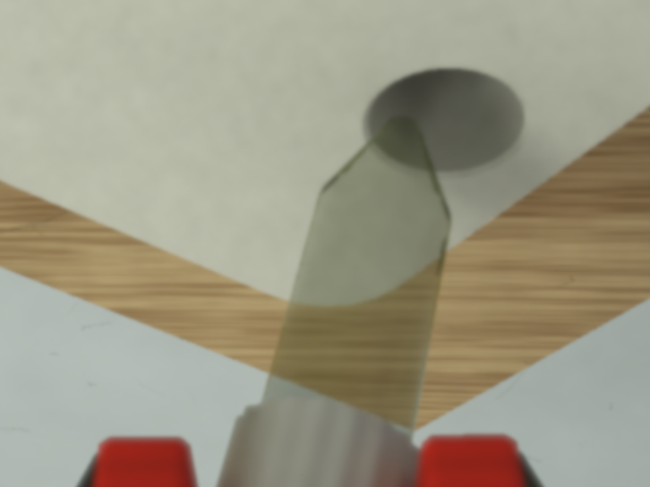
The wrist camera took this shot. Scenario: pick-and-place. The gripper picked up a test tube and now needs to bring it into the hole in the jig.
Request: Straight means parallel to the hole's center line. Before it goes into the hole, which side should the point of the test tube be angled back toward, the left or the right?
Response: It should be angled back toward the left.
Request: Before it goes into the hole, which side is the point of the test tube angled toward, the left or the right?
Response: It's angled toward the right.
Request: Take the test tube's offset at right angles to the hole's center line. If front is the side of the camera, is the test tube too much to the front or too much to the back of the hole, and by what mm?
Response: Too much to the front, 2.4 mm.
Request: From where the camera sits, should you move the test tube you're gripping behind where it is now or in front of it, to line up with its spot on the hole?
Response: Behind
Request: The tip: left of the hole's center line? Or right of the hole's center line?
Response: Left
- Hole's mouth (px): x=445, y=126
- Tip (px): x=403, y=127
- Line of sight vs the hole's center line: 47.6 deg
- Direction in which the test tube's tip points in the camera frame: [0.27, -0.74, 0.62]
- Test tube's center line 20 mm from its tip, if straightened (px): x=404, y=311
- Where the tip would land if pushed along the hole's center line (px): x=403, y=110
